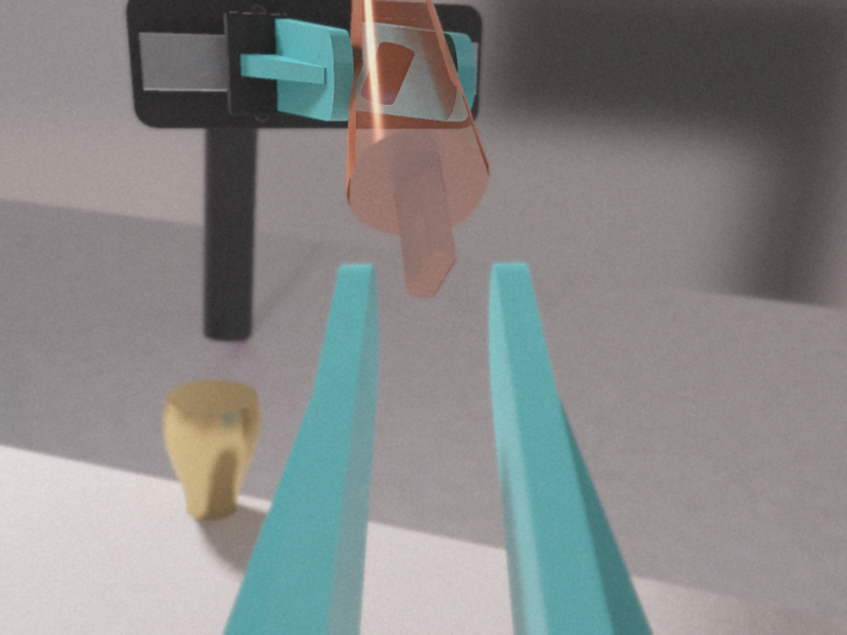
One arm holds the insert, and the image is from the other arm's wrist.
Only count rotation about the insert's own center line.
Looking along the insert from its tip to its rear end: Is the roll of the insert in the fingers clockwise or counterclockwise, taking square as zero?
clockwise
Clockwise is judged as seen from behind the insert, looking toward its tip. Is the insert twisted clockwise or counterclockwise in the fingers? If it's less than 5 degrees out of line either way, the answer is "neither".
counterclockwise
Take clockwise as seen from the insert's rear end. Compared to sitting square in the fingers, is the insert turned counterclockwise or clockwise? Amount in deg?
counterclockwise, 11 degrees
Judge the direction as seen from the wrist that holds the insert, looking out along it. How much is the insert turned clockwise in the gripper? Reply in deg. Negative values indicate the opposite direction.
-11
